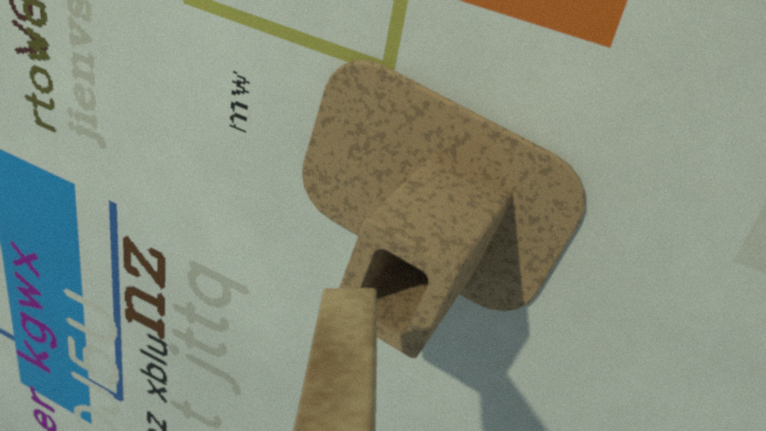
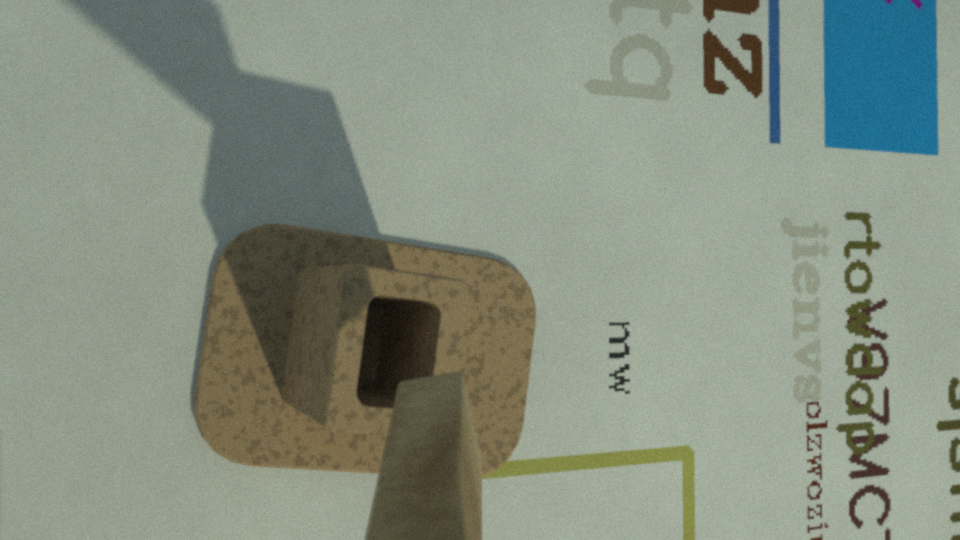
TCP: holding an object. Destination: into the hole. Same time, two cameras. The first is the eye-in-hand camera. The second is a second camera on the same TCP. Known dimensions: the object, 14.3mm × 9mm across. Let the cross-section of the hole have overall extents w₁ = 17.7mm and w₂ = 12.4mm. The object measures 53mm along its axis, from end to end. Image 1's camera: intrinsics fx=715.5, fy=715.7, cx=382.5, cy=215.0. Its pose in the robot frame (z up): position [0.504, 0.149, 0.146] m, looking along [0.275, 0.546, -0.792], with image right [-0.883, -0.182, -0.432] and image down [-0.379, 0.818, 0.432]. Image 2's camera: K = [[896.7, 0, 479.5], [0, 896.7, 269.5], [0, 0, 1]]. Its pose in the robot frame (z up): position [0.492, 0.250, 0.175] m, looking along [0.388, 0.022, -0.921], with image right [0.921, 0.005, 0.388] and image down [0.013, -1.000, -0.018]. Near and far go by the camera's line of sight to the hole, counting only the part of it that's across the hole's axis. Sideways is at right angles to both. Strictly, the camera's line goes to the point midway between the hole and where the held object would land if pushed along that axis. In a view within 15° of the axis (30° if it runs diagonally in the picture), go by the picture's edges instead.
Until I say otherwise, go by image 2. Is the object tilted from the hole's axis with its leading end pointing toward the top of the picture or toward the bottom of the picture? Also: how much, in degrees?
up, 23°

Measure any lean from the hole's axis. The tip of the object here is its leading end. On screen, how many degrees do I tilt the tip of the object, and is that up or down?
23°, down

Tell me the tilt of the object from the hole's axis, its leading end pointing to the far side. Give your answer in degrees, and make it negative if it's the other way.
16

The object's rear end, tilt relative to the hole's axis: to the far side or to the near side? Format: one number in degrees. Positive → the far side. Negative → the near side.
-16

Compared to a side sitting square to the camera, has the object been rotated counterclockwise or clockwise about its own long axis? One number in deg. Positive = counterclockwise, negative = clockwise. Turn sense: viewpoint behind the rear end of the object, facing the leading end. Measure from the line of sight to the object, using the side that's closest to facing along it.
16

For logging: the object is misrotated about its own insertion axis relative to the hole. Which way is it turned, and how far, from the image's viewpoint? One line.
counterclockwise 22 degrees

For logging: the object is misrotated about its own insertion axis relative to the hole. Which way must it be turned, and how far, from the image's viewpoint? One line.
clockwise 22 degrees
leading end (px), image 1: [350, 326]
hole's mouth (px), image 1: [390, 292]
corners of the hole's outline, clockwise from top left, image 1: [377, 244], [432, 276], [403, 337], [352, 306]
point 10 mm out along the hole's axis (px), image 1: [368, 319]
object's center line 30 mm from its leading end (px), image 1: [340, 425]
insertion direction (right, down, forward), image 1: [0.43, -0.43, 0.79]
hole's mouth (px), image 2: [399, 353]
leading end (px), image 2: [440, 423]
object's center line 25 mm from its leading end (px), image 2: [431, 524]
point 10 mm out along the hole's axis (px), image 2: [420, 357]
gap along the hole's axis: 22.0 mm
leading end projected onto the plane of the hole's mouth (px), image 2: [392, 403]
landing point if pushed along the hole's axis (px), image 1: [403, 263]
